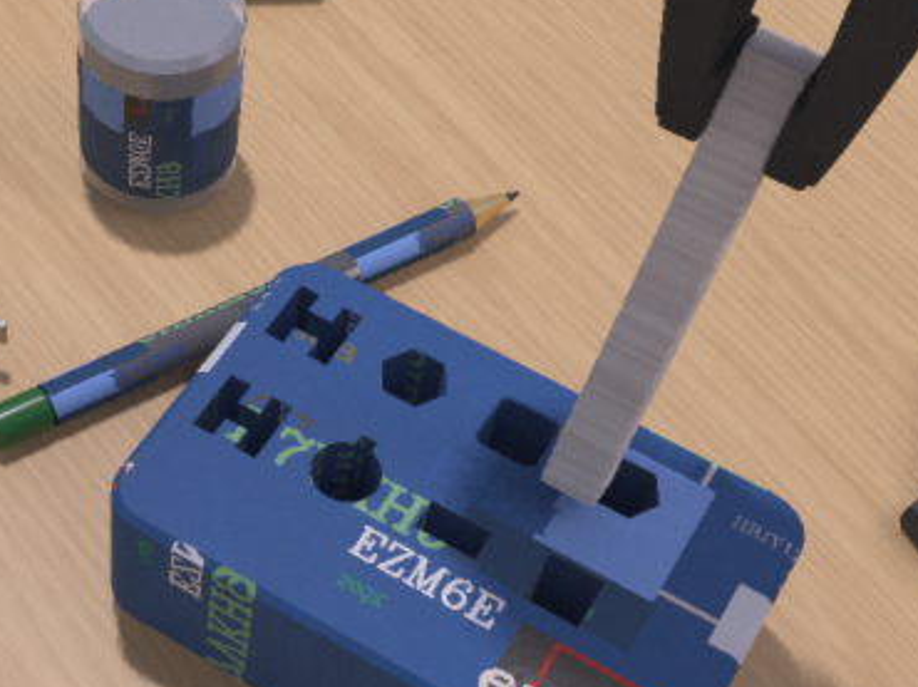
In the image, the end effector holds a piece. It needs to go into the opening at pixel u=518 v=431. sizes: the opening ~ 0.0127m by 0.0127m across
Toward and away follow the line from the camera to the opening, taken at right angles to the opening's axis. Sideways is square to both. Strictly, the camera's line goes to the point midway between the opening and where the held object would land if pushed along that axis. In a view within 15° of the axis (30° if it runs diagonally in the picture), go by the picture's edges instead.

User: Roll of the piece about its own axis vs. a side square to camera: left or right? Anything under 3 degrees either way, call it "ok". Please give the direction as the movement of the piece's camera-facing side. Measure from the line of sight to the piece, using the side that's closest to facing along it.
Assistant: Left
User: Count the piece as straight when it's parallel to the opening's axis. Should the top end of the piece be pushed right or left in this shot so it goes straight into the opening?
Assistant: Left.
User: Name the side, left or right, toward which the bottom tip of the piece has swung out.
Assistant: left
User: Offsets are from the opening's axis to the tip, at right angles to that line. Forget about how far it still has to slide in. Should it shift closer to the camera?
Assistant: No
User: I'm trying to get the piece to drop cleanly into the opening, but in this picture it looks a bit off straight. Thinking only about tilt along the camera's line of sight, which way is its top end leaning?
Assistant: Away from the camera
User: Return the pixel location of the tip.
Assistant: [575, 479]
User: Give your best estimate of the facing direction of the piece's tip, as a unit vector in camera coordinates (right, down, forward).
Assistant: [-0.23, 0.73, 0.64]
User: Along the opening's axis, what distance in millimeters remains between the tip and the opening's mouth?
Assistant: 4 mm
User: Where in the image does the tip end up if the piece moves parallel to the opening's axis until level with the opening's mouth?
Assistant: [570, 491]
